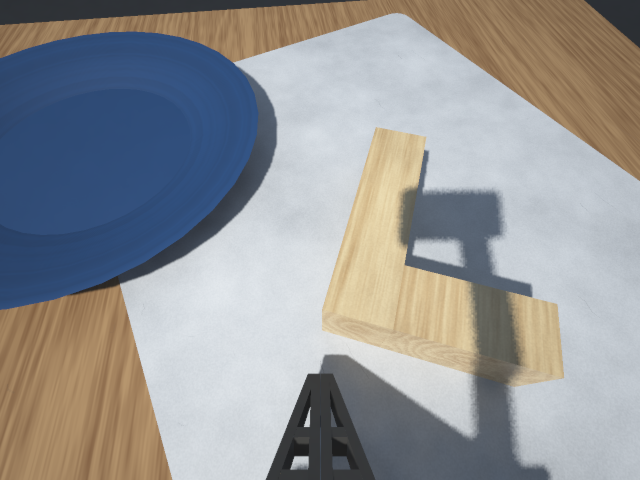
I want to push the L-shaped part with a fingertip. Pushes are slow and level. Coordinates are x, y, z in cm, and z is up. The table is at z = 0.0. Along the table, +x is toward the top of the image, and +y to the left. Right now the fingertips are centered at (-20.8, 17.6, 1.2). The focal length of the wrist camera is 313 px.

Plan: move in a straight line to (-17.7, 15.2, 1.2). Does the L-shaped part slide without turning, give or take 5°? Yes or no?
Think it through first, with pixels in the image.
The push goes from (320, 380) to (374, 305).
In the image, it goes mostly up.
The center of mass is at (403, 259).
The push's line passes through the center of mass.
Pushing up, through the center of mass, slides it with almost no turn.
Answer: Yes
